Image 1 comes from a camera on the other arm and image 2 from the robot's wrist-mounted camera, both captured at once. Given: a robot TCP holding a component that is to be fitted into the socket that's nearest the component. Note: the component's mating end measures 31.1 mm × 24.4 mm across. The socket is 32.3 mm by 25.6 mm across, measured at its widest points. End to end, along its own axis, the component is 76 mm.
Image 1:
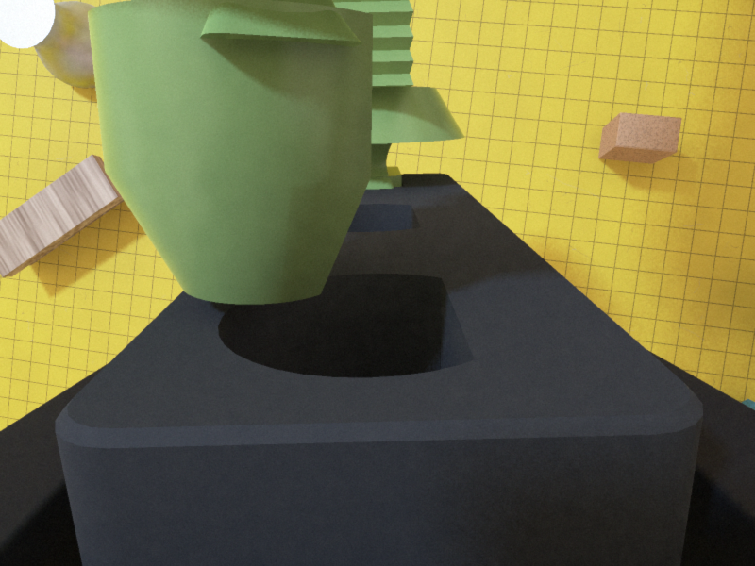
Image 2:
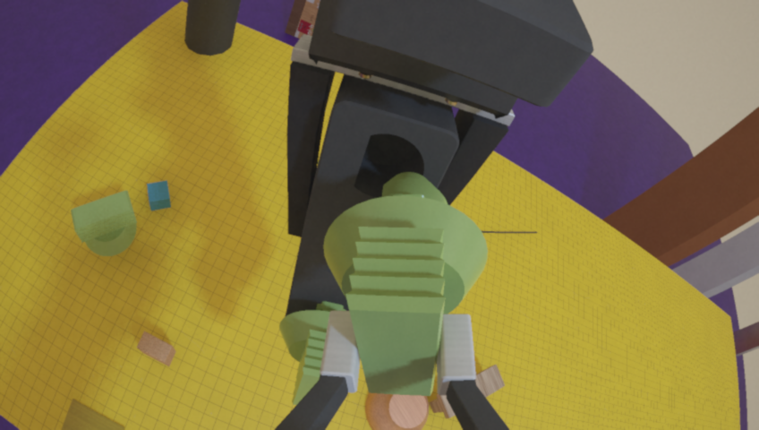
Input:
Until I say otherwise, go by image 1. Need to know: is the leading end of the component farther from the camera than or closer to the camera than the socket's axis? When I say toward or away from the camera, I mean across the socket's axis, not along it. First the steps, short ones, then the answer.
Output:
Image 1: tip at (261, 281), socket at (368, 313)
Image 2: tip at (409, 189), socket at (384, 168)
Let g be the gap along the axis, d the offset away from image 1's camera, and s the offset to the right in image 1
s ≈ -11.9 mm
In image 1 it looks 4.1 mm out along the axis: 0.94 g + 0.33 d + 0.03 s = 4.1
In image 2 it looks 8.0 mm out along the axis: 0.59 g + 0.8 d - 0.1 s = 8.0
Solving: g = 2.4 mm, d = 6.8 mm
So: Farther
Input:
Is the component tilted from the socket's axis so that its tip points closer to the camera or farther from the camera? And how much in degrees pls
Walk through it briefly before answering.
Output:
If it were straight, the component would be seen about 74° from end-on
It's seen about 75° from end-on
Its rear end leans 75 - 74 = 1° farther from the camera, so its tip points closer to the camera
So: Closer, 1 deg
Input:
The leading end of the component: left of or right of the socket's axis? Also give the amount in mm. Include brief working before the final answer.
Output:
Tip at (261, 281), socket at (368, 313)
Gap along the axis ≈ 2.4 mm
Pushed straight in, it lands at (263, 300)
Its miss has a component of 104.4 px left
Scale that way ≈ 8.79 px/mm
Offset = 104.4 / 8.79 = 11.9 mm
So: Left, 11.9 mm
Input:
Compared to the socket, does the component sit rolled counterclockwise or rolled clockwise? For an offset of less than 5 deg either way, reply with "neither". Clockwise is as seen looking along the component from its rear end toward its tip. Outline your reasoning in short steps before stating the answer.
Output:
Across its tip, its midline runs from (200, 286) to (319, 276)
Matched to the socket, that would run from (202, 280) to (321, 281)
So it's rolled about 20° counterclockwise
So: Counterclockwise
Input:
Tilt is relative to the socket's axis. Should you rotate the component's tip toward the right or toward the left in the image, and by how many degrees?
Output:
Toward the right, 2°
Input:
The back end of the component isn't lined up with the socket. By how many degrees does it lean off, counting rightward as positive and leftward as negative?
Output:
+2°
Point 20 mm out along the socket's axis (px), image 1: (363, 125)
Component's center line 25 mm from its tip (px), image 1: (252, 54)
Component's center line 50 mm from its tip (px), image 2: (403, 288)
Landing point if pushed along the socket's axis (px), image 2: (409, 185)
